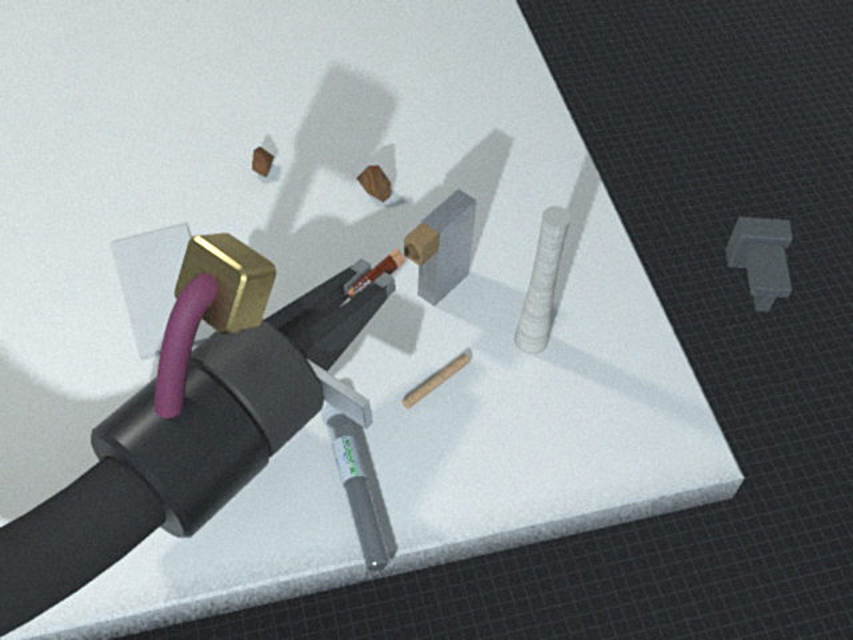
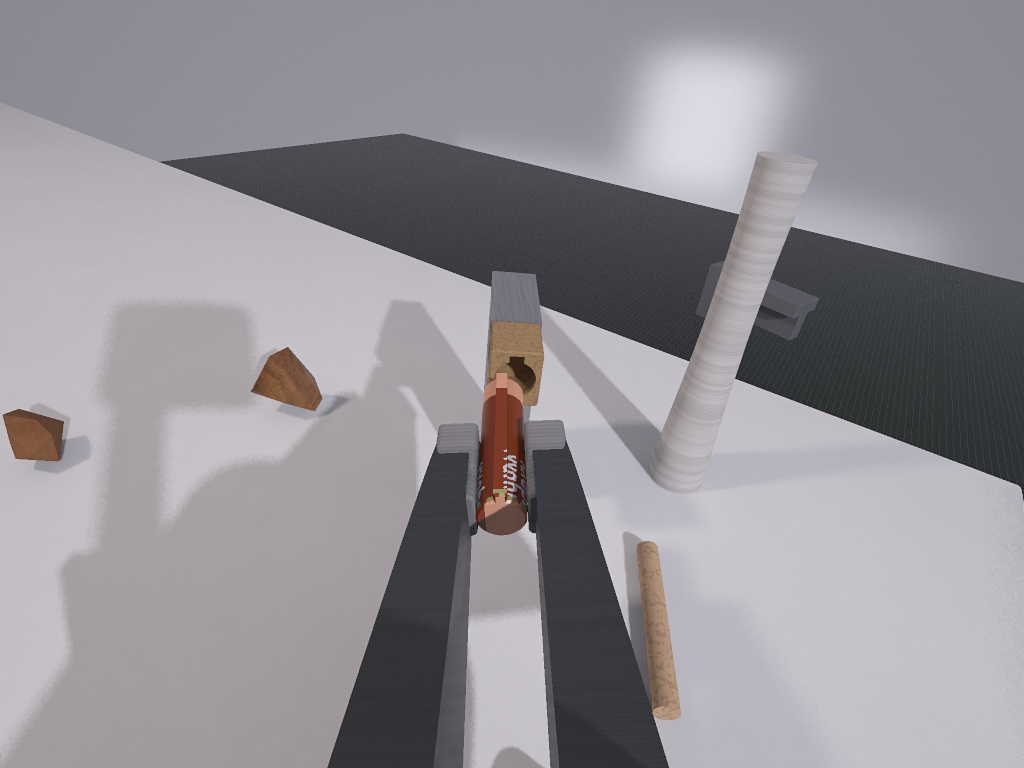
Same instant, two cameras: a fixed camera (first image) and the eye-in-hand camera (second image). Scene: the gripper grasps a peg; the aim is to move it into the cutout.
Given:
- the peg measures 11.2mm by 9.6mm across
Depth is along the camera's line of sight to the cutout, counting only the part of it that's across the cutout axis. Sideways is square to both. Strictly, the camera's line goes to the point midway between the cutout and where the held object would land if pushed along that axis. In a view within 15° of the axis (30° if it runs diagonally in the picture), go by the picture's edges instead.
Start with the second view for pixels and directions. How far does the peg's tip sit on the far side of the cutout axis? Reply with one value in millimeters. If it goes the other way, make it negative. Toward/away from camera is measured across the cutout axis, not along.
-1.4

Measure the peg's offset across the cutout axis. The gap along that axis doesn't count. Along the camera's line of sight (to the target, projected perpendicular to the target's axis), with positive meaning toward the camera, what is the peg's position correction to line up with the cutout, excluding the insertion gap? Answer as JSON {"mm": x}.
{"mm": -1.4}

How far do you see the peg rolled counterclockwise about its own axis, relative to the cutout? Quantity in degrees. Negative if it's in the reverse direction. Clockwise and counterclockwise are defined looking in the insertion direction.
7

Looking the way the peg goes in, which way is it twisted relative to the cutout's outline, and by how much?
Counterclockwise, 7°

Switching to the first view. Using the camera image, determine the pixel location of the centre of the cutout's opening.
(412, 252)

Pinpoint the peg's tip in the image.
(399, 256)

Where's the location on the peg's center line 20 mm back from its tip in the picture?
(376, 276)

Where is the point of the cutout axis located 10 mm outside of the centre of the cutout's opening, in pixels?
(401, 262)

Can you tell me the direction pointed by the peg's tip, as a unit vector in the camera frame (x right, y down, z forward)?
[0.65, -0.60, 0.46]

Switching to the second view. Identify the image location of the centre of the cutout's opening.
(514, 379)

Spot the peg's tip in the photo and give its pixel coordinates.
(503, 393)

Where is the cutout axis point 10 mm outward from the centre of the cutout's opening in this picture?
(515, 402)

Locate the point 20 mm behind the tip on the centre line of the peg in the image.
(502, 447)

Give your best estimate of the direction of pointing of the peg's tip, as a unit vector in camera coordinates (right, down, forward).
[-0.01, -0.56, 0.83]

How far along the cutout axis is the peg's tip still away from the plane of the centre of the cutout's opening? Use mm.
8.1 mm

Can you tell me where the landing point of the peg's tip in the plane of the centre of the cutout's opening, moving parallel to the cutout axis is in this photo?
(503, 375)

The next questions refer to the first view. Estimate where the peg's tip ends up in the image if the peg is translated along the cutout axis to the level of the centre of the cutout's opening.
(408, 248)
